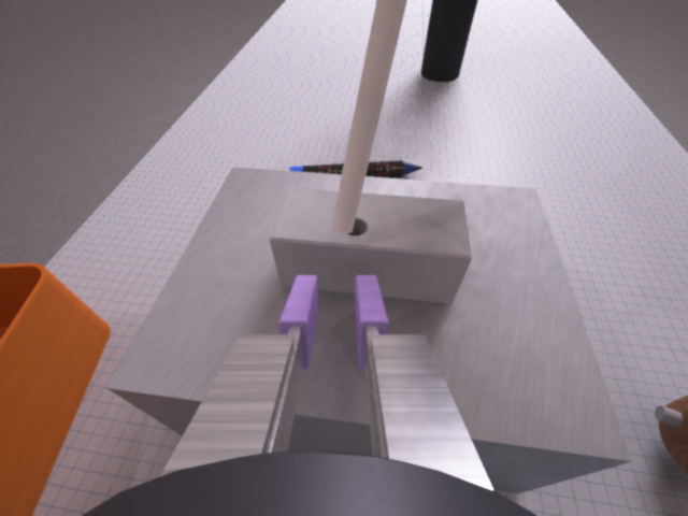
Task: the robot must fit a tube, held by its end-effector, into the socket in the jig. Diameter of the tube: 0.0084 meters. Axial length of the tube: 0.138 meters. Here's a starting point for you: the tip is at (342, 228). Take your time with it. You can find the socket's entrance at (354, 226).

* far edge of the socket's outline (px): (354, 218)
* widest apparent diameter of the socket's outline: 24 px
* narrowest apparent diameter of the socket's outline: 17 px
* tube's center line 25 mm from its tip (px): (355, 165)
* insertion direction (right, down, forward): [0.01, 0.64, 0.77]
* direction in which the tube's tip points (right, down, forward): [-0.19, 0.83, 0.52]
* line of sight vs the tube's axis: 63 degrees
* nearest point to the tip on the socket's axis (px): (355, 214)
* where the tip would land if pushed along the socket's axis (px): (342, 240)
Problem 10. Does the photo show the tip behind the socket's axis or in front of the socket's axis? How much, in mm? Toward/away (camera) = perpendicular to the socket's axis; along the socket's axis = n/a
in front, 8.0 mm
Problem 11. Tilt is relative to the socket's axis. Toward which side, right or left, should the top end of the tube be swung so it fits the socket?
left
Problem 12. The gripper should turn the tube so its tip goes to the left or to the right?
So the tip goes to the right.
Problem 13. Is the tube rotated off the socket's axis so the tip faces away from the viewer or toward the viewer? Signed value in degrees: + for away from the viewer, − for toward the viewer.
-18
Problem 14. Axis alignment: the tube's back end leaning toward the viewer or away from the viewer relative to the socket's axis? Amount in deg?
away, 18 degrees
